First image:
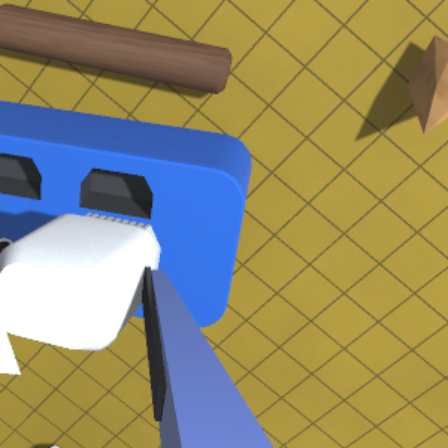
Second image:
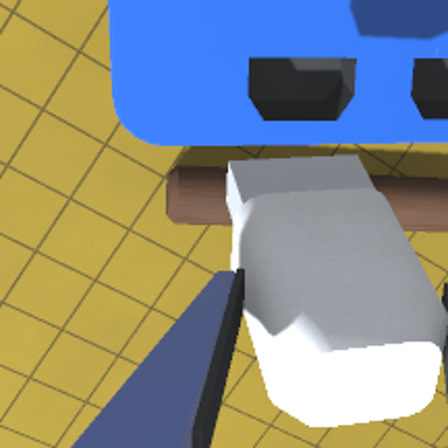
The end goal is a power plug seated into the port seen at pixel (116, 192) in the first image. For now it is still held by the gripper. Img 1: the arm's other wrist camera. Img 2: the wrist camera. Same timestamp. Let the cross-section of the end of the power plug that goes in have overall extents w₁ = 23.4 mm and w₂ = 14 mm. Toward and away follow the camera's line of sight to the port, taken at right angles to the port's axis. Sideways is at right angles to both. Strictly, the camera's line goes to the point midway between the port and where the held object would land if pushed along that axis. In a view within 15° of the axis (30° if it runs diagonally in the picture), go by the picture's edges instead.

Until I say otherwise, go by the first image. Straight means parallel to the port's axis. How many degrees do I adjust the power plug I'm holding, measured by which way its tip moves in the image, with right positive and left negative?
-8°
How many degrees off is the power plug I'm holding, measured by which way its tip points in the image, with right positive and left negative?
8°
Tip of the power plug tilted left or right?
Right
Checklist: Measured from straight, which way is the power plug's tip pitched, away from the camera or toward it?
The tip is pitched 9° away from the camera.
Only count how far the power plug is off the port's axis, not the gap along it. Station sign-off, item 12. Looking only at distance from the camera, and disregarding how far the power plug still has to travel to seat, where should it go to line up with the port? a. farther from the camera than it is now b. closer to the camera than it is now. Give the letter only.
a
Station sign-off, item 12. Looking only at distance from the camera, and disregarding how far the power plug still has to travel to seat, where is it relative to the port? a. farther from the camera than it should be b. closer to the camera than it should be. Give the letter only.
b
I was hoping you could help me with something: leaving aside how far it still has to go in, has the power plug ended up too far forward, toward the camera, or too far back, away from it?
forward
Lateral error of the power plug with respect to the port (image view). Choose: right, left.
Right
